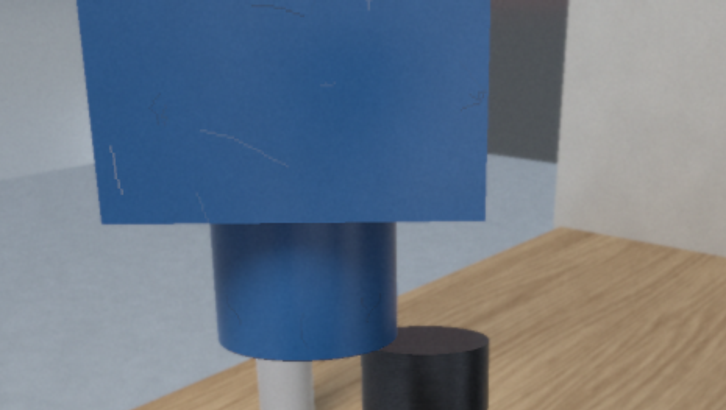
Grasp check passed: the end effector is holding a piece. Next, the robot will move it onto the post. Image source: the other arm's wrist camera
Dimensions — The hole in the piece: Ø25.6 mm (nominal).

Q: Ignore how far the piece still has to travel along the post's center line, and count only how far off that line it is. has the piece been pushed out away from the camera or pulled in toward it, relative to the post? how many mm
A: pulled in toward the camera, 9.3 mm
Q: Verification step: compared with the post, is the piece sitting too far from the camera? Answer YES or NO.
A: NO
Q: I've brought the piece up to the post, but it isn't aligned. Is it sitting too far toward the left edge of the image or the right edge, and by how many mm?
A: The left edge, 21.9 mm
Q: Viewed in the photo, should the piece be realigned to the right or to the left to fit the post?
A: Right
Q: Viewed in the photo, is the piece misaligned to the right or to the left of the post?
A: Left
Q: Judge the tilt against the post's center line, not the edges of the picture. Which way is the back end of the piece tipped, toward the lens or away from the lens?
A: Toward the lens
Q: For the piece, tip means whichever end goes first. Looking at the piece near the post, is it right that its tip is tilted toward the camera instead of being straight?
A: No
